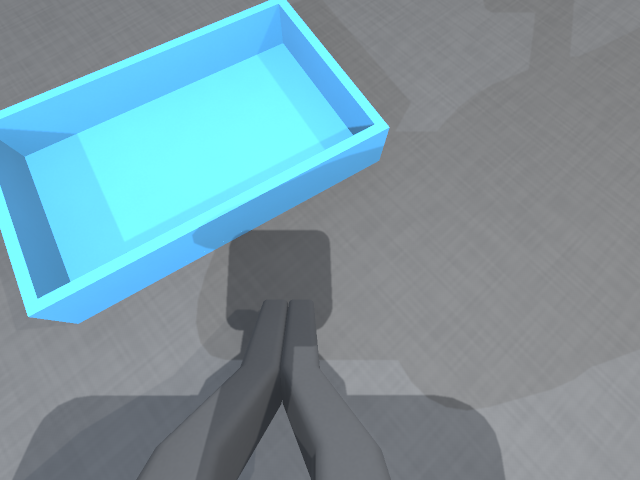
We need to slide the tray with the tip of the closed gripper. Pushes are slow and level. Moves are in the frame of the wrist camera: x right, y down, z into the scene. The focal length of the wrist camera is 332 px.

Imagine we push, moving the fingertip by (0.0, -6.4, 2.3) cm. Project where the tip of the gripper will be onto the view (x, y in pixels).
(294, 150)

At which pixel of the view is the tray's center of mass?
(193, 149)

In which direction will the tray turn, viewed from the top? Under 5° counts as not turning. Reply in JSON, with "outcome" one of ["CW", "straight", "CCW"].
{"outcome": "CCW"}

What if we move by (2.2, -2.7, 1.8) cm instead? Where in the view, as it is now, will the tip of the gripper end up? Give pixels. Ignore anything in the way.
(348, 240)

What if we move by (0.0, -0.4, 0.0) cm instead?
(289, 308)
